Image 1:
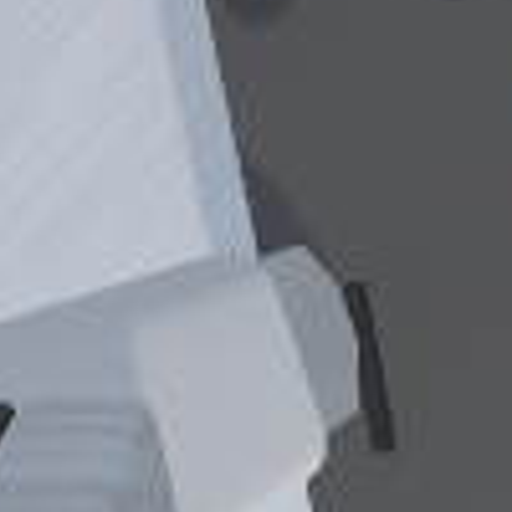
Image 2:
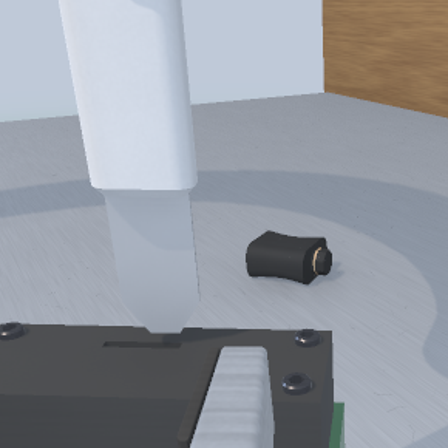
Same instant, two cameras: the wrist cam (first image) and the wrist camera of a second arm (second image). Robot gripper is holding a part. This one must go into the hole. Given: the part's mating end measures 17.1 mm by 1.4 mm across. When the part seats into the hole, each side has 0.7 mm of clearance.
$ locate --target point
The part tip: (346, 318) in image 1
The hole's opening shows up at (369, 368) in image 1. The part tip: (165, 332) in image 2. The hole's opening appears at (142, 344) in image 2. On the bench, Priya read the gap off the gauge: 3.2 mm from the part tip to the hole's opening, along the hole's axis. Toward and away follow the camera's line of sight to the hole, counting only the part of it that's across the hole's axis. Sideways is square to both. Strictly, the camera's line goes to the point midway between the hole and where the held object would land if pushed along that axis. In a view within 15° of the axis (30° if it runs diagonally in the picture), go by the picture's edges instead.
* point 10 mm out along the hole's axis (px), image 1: (347, 388)
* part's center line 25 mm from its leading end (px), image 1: (270, 358)
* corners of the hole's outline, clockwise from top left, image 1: (338, 284), (365, 280), (398, 451), (372, 455)
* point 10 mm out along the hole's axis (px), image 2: (134, 306)
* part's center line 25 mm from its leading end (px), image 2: (151, 227)
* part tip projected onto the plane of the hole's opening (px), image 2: (168, 344)
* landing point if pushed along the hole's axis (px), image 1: (353, 312)

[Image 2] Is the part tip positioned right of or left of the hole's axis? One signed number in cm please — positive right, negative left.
0.58

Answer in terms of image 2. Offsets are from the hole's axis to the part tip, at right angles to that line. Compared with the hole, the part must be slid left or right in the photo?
Left

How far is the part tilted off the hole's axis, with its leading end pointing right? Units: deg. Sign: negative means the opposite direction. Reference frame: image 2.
-3

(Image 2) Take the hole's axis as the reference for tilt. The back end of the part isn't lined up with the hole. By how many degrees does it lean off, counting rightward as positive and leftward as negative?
+3°

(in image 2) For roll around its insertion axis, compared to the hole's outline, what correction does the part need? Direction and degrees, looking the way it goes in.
Clockwise 8°

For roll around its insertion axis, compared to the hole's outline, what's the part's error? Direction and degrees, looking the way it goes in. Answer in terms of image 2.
Counterclockwise 8°
